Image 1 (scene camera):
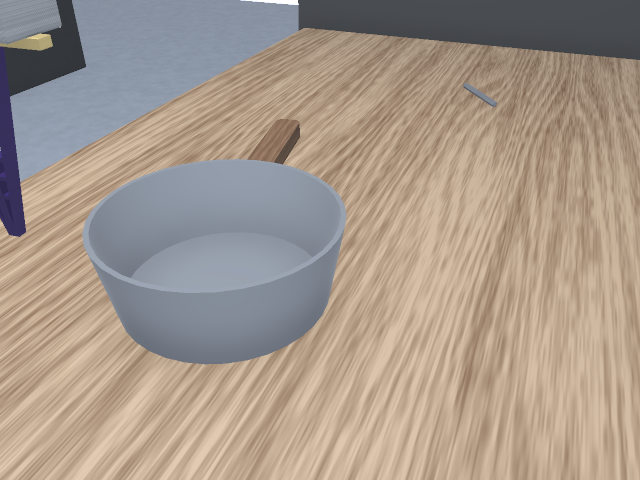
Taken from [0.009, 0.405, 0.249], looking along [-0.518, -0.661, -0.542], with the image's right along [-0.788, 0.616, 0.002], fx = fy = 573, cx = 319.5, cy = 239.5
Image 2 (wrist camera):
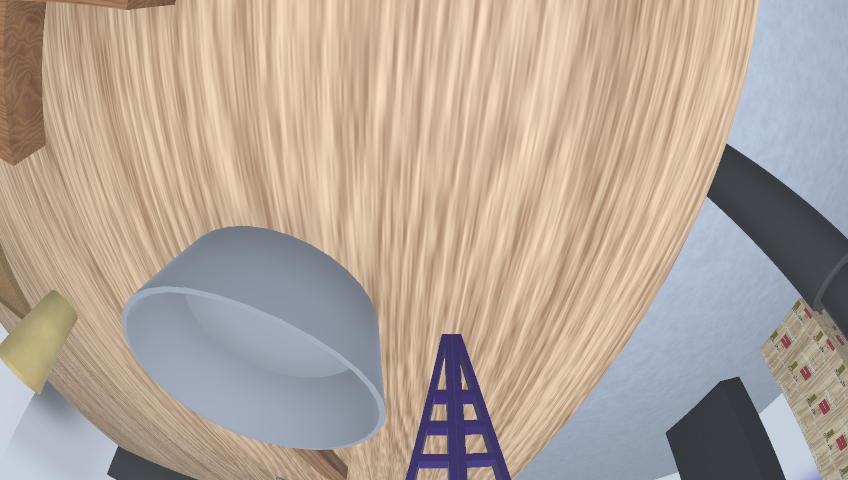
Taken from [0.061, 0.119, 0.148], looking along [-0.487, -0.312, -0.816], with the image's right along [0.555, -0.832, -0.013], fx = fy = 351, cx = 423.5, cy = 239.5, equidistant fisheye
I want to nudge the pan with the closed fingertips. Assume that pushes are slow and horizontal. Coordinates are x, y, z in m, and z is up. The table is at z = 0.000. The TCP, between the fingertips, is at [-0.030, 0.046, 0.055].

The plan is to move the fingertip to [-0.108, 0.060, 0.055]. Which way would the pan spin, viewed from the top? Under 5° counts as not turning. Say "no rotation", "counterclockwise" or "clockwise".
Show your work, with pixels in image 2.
The push goes from [451, 338] to [343, 398].
In image 2, it goes mostly left.
The center of mass is at [266, 345]. Projected to the push's height, it's at [250, 388].
The push's line passes below the center of mass.
Pushing left, below the center of mass, turns it clockwise.
Answer: clockwise
